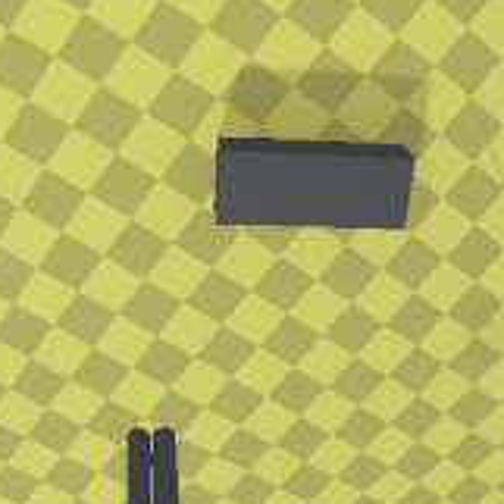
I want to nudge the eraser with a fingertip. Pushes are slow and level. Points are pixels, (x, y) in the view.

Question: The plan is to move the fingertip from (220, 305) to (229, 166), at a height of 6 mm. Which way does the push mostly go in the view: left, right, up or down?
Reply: up

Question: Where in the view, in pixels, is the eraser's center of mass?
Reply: (312, 183)

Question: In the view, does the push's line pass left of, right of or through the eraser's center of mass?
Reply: Left of it

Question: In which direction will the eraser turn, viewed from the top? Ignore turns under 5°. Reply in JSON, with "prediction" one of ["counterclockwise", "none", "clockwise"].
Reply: {"prediction": "clockwise"}
